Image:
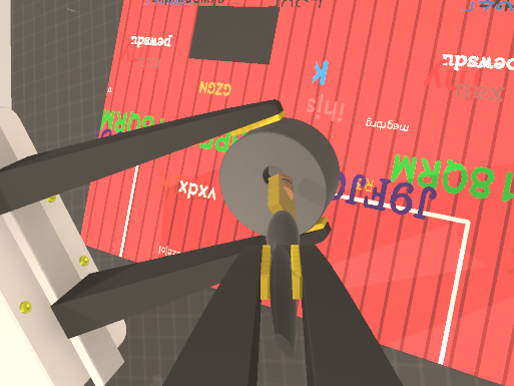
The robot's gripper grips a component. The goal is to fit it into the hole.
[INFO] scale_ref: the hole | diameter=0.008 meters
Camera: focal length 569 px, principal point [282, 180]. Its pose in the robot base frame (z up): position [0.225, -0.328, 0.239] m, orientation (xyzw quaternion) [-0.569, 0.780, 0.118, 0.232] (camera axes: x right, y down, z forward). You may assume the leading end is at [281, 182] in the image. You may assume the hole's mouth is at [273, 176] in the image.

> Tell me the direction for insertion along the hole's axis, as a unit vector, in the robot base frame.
[0.46, 0.00, -0.89]
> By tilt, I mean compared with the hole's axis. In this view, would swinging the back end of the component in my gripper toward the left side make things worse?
No
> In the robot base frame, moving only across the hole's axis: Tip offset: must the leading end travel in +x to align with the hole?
Yes
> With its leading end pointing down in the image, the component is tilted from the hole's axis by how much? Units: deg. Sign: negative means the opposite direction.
-8
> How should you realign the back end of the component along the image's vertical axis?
Tilt it up
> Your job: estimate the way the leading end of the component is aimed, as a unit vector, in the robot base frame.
[0.67, 0.23, -0.70]
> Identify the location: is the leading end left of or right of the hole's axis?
Right
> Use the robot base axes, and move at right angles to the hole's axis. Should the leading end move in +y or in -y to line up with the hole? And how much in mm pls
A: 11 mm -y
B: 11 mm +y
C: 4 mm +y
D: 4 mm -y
C
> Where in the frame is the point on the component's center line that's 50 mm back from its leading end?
[283, 282]
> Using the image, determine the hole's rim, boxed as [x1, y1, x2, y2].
[262, 165, 284, 187]
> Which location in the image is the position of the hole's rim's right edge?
[284, 178]
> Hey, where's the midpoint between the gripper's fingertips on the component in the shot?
[280, 255]
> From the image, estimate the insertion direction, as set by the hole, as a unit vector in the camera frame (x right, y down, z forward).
[0.33, -0.36, 0.87]
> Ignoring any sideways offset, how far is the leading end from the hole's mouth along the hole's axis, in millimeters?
4 mm
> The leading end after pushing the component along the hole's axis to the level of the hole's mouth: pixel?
[285, 178]
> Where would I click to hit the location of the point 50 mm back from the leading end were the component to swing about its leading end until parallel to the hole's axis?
[216, 255]
